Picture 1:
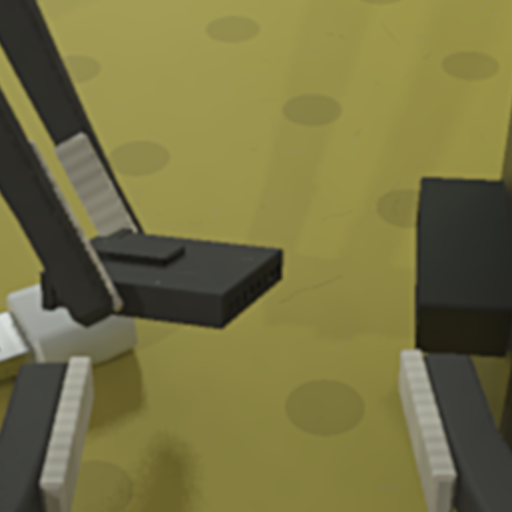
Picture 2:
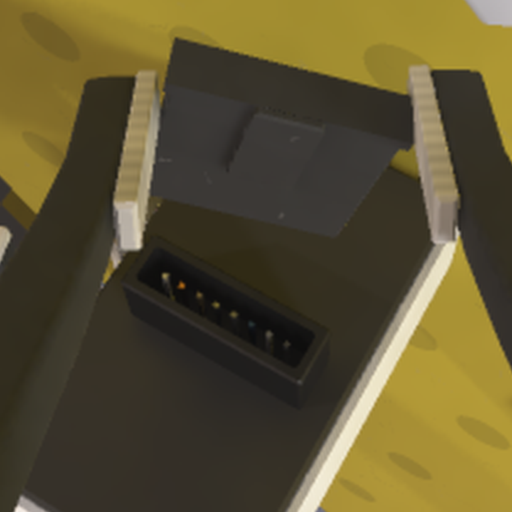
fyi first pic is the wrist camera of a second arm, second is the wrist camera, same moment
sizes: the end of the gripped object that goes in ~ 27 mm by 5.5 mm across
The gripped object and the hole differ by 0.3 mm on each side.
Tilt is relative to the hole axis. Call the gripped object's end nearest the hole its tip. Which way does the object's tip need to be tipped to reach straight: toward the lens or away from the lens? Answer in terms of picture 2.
Toward the lens, by 3.1°.
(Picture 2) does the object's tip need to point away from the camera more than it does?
no
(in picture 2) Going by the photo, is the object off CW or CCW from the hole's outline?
It's off 22.4° CCW.
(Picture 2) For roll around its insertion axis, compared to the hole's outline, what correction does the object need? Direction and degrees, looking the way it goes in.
Clockwise 22.4°
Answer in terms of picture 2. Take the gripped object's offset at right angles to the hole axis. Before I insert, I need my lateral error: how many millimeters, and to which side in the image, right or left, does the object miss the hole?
3.9 mm, right
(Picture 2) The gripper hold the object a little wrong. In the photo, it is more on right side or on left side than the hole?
Right side
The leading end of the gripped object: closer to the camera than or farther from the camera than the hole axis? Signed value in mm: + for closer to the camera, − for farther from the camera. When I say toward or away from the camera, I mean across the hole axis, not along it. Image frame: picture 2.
-5.3
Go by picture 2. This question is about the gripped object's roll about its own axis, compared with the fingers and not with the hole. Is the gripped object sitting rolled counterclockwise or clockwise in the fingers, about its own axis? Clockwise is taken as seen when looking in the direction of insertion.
clockwise
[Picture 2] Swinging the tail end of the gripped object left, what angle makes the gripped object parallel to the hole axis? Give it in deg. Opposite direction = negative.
+14.0
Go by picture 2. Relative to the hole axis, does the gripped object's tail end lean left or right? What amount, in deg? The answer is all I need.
14.0° right
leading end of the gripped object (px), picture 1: (255, 287)
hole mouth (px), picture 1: (417, 260)
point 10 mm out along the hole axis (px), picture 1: (349, 257)
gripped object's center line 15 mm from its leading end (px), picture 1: (165, 276)
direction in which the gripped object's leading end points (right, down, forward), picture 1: [0.94, 0.14, -0.32]
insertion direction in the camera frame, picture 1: [0.99, 0.06, -0.09]
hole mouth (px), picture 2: (224, 305)
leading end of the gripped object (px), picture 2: (240, 197)
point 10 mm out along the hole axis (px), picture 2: (220, 279)
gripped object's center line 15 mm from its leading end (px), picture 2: (266, 147)
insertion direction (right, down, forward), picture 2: [0.01, 0.50, 0.87]
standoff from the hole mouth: 24.0 mm
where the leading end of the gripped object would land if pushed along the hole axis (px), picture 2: (247, 268)
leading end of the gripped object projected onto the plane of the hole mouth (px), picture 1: (413, 295)
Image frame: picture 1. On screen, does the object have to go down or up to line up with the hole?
Up
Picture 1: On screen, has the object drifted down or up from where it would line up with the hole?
Down
